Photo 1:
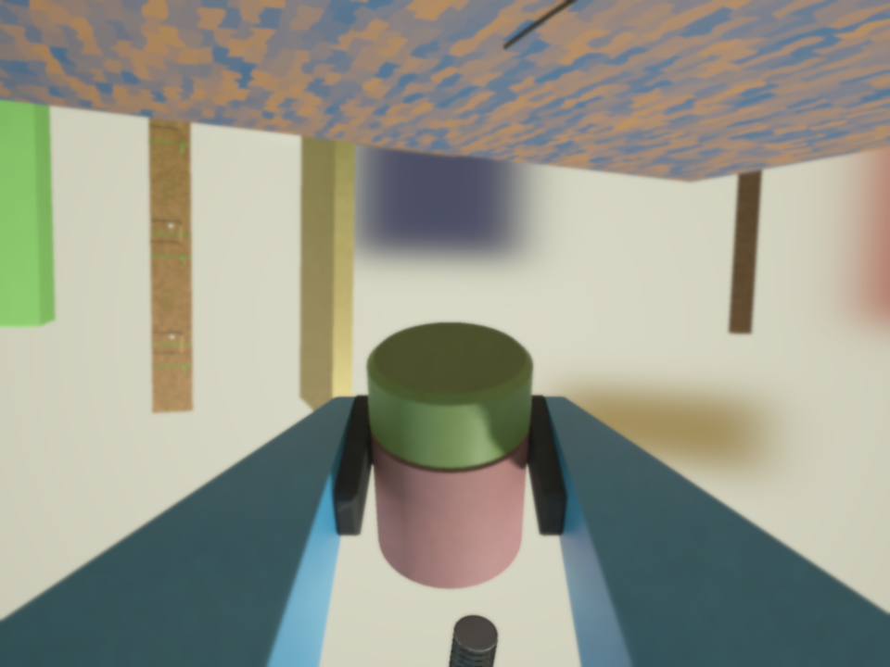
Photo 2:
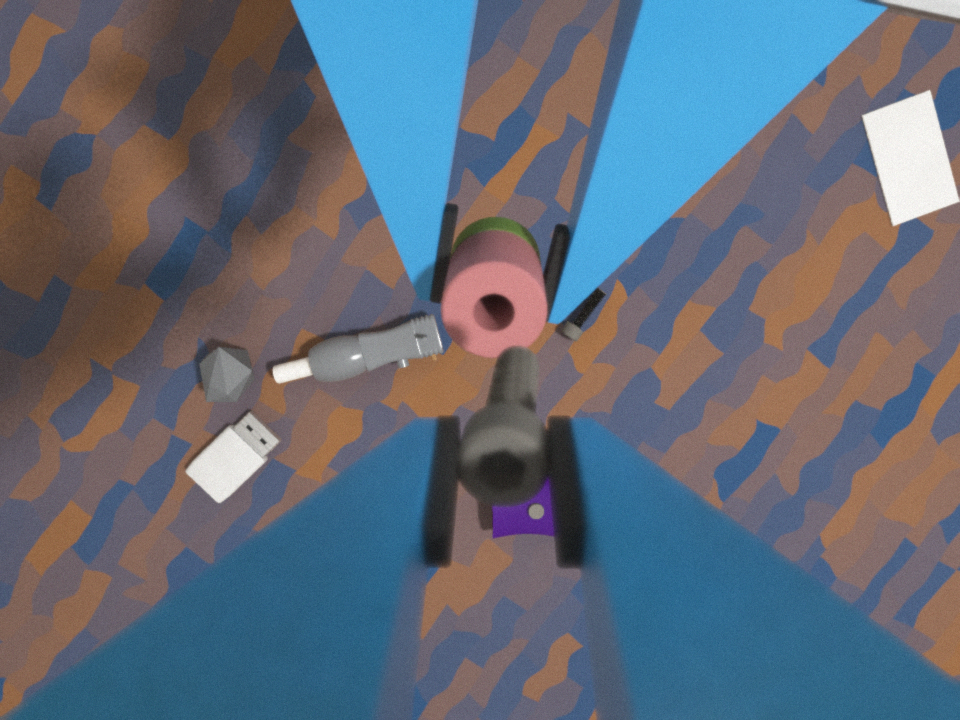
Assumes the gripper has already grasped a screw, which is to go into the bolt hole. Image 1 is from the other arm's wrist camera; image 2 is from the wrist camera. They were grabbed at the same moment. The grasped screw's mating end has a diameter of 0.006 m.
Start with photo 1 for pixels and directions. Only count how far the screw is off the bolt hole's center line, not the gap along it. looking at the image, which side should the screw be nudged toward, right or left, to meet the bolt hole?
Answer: left

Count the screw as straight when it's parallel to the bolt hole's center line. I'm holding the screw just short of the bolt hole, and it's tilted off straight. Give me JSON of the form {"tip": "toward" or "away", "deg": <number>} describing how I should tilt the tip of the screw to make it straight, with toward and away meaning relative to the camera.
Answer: {"tip": "toward", "deg": 6}

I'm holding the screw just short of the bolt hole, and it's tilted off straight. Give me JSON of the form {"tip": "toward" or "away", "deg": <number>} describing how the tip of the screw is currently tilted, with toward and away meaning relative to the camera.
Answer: {"tip": "away", "deg": 6}

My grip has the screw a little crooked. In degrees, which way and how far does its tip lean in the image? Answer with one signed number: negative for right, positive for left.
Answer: -6°
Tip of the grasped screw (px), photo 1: [476, 631]
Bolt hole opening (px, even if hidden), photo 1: [449, 533]
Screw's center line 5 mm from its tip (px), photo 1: [471, 660]
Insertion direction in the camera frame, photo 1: [0.00, -0.90, -0.44]
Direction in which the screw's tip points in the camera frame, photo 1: [0.10, -0.93, -0.35]
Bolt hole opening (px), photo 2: [493, 312]
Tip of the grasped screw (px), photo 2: [517, 364]
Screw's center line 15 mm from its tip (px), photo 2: [509, 415]
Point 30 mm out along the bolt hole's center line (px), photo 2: [490, 420]
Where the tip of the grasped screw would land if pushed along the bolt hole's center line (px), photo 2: [515, 313]
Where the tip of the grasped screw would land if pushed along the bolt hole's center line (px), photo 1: [478, 536]

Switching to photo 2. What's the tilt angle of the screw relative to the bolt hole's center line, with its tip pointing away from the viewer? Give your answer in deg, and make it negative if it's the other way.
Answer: 7

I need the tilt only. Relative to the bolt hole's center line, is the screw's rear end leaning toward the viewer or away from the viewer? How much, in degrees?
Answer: 7° toward
